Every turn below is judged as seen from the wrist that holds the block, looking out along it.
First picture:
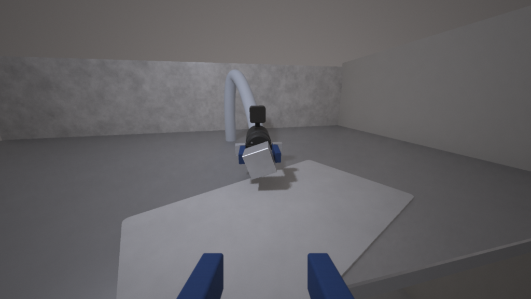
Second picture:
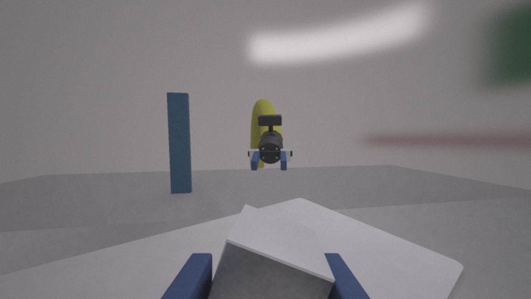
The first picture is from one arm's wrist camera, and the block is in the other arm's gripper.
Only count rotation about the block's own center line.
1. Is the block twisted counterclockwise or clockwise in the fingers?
clockwise
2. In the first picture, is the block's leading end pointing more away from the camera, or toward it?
toward
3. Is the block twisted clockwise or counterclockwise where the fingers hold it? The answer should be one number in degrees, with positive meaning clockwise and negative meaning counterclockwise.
19
